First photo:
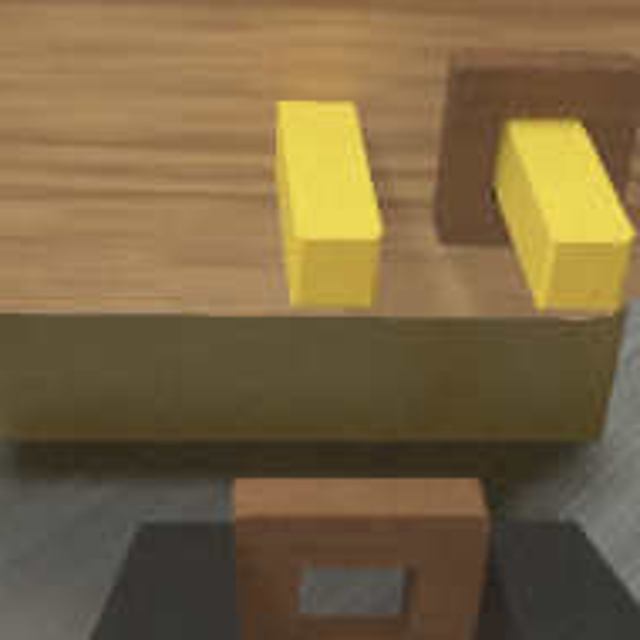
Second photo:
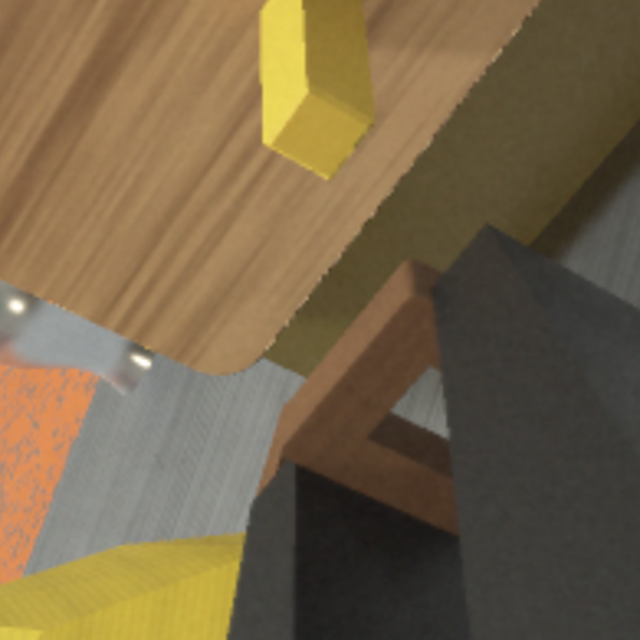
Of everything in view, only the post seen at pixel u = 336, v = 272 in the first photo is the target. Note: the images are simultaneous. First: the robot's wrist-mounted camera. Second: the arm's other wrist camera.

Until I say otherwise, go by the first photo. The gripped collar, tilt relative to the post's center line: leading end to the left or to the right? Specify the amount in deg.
0°
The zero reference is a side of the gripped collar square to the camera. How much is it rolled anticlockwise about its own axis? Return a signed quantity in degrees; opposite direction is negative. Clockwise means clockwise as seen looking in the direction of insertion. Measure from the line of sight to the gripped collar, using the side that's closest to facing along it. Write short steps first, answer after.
Across its leading end, its midline runs from [230, 573] to [468, 573]
Square to the camera, that would run from [231, 588] to [469, 557]
So it's rolled about 10° clockwise
=> -10
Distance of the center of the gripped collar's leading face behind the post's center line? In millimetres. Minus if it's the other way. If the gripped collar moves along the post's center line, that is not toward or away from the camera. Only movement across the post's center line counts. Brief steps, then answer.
The first photo: leading end at [350, 573], post at [336, 272]
The second photo: leading end at [437, 384], post at [319, 135]
Let g be the gap along the axis, d the offset away from the first photo's camera, and s the offset to the right in the first photo
s ≈ -2.3 mm
In the first photo it looks 19.9 mm out along the axis: 0.48 g + 0.88 d + 0.02 s = 19.9
In the second photo it looks 7.2 mm across the axis (right is positive): 0.91 d + 0.42 s = 7.2
Solving: g = 25.1 mm, d = 9.0 mm
=> 9.0
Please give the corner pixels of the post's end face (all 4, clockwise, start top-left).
[301, 238], [375, 239], [370, 305], [298, 305]
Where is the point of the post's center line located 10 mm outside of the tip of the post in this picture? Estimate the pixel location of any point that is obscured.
[348, 340]
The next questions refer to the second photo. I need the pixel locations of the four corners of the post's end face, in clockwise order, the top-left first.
[308, 92], [367, 126], [329, 177], [270, 145]
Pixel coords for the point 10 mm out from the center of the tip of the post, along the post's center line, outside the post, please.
[323, 203]
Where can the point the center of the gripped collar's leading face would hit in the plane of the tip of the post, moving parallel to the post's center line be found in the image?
[410, 194]
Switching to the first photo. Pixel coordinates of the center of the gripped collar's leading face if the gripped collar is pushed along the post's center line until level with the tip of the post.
[322, 377]
